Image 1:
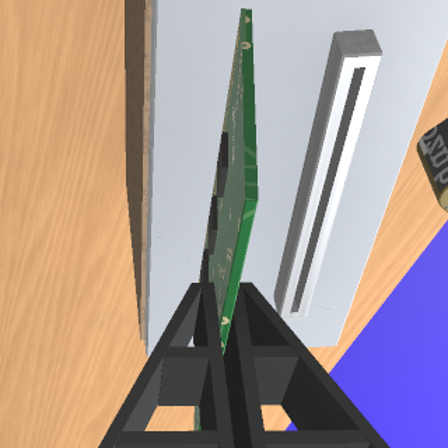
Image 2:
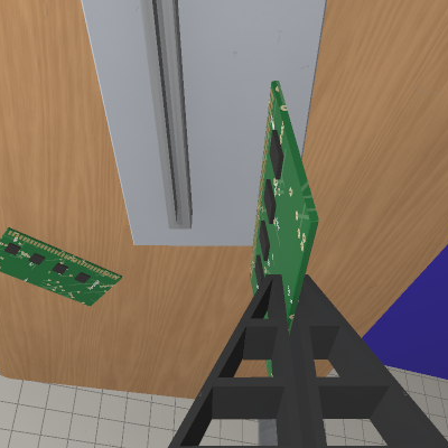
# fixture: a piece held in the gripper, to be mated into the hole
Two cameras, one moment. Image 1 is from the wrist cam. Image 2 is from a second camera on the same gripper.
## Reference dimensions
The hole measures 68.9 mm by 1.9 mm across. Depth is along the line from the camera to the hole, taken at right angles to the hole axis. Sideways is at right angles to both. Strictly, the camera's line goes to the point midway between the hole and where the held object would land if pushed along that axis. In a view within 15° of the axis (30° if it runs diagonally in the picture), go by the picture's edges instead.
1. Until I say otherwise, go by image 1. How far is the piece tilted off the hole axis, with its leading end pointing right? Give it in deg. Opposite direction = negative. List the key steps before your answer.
Leading end at (219, 176)
30 mm back along its center line: (218, 303)
If it were straight, that would be at (243, 302)
The difference has a component of 24.2 px left
At about 6.17 px/mm, that's 24.2 / 6.17 = 3.9 mm
Its tail end leans asin(3.9 / 30) = 7° that way, so its leading end points right
Final answer: +7
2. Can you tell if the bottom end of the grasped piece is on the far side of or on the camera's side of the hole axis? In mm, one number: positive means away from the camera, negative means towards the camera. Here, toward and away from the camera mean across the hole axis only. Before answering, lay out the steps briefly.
Image 1: leading end at (219, 176), hole at (321, 210)
Image 2: leading end at (261, 195), hole at (170, 132)
Let g be the gap along the axis, d the offset away from image 1's camera, and s the offset to the right in image 1
s ≈ -17.2 mm
In image 1 it looks -11.8 mm out along the axis: 0.74 g + 0.67 d + 0.04 s = -11.8
In image 2 it looks 13.2 mm out along the axis: 0.65 g - 0.68 d + 0.34 s = 13.2
Solving: g = 5.5 mm, d = -22.7 mm
Final answer: -22.7
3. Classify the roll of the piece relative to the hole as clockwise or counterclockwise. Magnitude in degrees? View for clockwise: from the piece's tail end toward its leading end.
clockwise, 2°
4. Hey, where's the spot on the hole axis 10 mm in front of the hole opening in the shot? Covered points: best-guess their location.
(331, 246)
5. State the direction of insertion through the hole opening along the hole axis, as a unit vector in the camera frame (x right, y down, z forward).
[-0.04, -0.81, 0.59]
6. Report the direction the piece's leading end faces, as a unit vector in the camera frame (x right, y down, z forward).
[0.10, -0.82, 0.57]
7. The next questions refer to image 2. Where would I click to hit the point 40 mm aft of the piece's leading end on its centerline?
(289, 323)
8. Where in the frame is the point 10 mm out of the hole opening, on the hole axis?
(167, 160)
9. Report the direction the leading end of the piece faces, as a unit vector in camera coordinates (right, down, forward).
[-0.09, -0.84, 0.54]
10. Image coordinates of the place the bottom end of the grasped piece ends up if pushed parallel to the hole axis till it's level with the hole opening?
(260, 180)
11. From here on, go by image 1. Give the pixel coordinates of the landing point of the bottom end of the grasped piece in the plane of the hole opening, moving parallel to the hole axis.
(215, 155)
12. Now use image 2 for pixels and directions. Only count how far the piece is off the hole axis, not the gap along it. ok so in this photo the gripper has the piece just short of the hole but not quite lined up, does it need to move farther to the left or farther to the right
farther to the left
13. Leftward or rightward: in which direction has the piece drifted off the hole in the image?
Rightward
